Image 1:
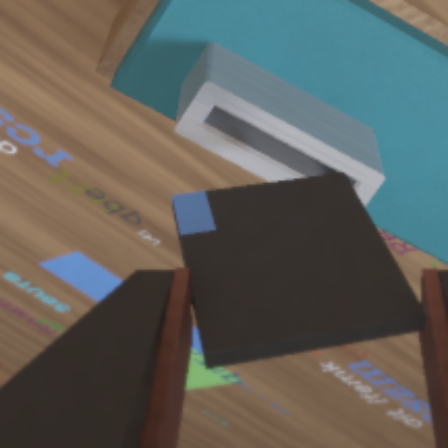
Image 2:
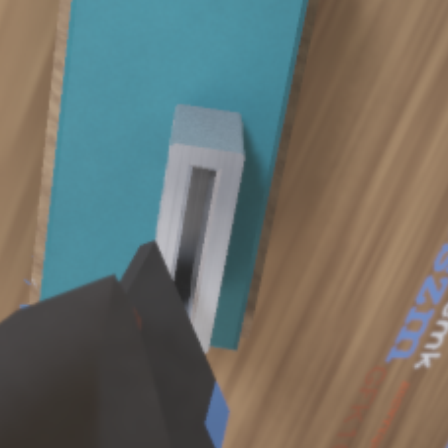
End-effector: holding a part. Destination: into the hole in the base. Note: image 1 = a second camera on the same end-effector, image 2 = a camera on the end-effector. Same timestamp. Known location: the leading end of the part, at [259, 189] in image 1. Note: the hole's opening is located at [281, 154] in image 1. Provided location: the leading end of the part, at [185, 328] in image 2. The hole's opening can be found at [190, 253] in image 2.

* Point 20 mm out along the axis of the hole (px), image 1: [285, 237]
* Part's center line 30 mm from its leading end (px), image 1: [314, 329]
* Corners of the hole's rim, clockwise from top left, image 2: [192, 168], [216, 172], [188, 331], [165, 328]
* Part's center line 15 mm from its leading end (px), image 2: [162, 391]
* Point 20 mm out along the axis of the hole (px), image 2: [185, 344]
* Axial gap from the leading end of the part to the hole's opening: 11.7 mm
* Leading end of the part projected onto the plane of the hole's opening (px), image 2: [188, 276]
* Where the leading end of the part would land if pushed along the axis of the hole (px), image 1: [259, 144]
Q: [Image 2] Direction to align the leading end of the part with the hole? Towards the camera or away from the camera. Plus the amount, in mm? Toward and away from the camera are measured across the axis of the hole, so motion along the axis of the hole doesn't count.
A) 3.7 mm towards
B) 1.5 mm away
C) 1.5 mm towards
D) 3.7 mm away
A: A
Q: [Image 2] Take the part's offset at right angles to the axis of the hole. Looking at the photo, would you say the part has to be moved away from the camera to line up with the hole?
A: No
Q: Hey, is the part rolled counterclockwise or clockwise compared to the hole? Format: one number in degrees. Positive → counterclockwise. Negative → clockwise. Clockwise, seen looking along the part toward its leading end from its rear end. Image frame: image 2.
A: 32
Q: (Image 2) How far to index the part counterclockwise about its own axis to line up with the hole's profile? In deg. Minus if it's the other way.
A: -32
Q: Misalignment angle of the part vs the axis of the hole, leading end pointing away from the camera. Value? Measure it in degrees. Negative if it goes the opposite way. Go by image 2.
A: 8
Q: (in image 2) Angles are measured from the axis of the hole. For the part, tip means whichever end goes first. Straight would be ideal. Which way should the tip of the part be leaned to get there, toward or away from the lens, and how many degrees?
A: Toward the lens, 8°
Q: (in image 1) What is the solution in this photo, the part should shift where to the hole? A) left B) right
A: B
